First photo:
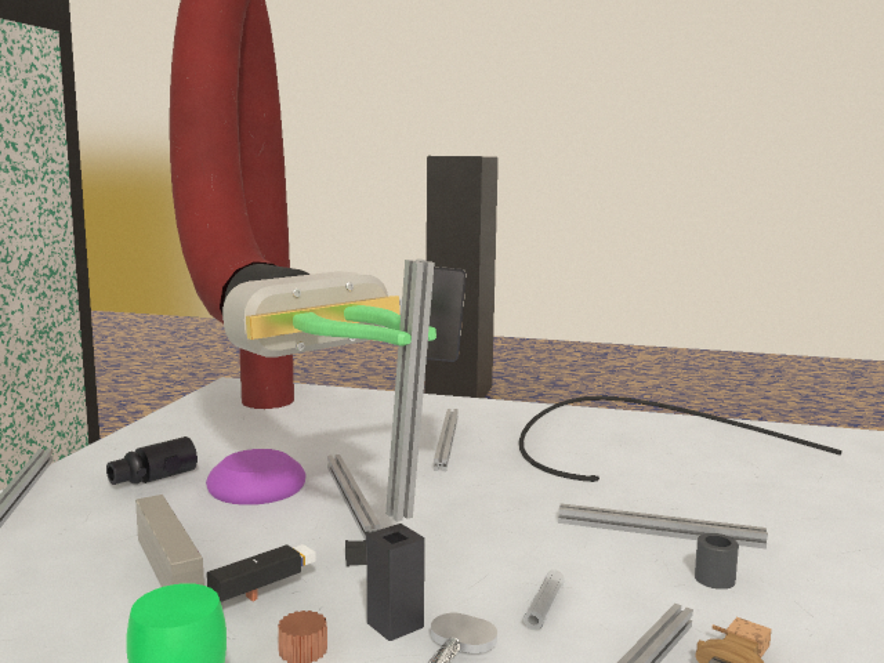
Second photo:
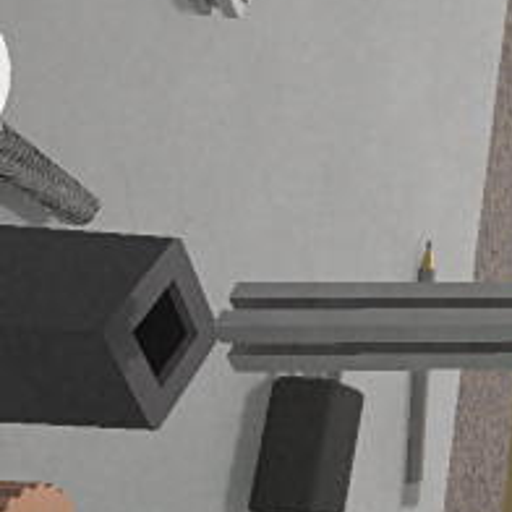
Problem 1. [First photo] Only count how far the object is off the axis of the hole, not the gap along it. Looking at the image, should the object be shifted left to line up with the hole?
Yes
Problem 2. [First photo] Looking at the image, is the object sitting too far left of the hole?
No
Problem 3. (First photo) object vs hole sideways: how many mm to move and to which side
2 mm, left
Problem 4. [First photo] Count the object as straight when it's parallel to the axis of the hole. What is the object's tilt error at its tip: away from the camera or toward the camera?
The tip is off by 2° away from the camera.
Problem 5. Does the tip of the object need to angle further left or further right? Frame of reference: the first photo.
Further right
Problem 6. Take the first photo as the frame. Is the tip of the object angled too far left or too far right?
Too far left
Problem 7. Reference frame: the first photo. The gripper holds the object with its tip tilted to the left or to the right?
The tip is tilted to the left.
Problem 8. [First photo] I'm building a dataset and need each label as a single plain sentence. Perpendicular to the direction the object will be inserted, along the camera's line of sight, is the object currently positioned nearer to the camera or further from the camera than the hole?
It is positioned further from the camera.
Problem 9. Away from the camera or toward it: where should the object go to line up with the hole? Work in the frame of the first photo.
Toward it
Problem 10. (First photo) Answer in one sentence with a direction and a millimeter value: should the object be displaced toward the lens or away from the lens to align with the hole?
It should be displaced 1 mm toward the lens.
